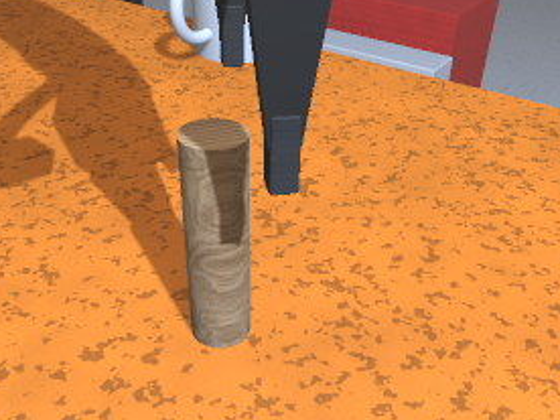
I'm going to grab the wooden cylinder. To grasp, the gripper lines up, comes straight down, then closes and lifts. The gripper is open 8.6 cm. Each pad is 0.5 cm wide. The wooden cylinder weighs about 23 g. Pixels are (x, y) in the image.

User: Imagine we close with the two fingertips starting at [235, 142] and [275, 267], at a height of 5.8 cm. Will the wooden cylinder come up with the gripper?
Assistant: No
